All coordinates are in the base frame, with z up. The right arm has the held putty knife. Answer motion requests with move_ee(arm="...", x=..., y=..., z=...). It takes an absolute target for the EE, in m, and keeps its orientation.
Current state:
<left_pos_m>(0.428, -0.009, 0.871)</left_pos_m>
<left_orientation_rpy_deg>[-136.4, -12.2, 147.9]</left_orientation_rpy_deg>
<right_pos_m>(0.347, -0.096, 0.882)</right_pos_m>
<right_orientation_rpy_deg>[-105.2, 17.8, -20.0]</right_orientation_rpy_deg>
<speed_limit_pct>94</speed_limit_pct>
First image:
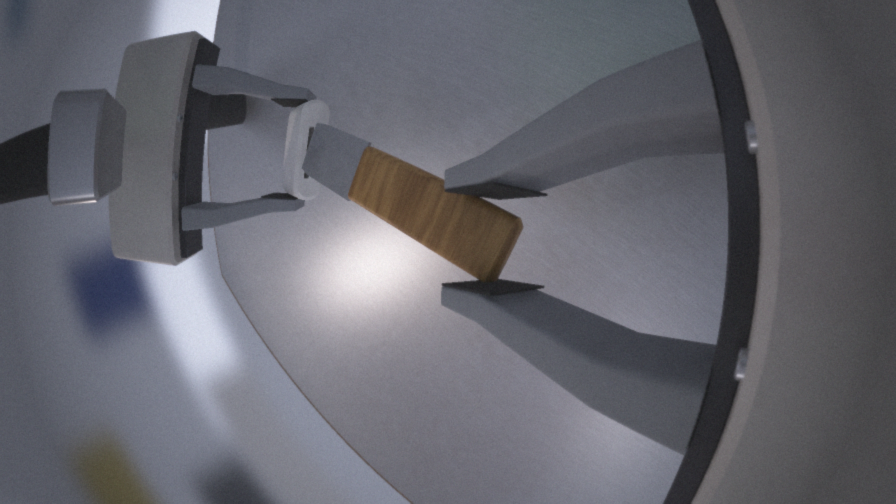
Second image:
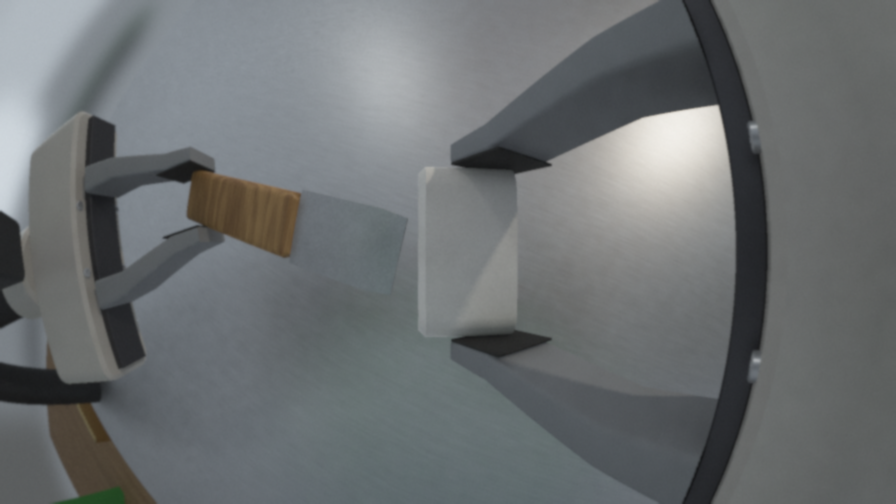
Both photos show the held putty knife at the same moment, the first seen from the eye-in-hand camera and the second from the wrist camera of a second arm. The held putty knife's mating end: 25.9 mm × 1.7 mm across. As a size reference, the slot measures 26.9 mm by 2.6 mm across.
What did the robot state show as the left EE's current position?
(0.428, -0.009, 0.871)
